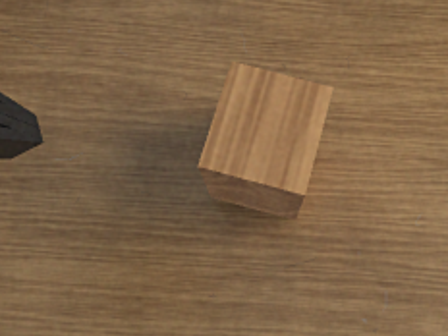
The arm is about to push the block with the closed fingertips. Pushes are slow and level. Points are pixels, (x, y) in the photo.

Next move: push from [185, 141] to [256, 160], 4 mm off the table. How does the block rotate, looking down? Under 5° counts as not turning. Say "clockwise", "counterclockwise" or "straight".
straight
